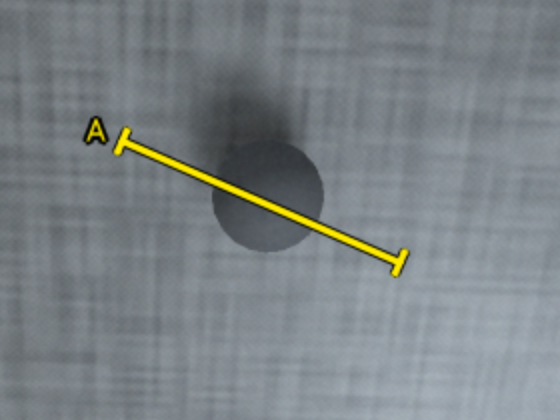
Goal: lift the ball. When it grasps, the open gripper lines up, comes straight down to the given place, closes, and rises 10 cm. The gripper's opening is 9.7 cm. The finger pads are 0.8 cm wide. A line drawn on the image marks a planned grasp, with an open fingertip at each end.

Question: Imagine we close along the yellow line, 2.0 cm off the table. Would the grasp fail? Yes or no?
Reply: No
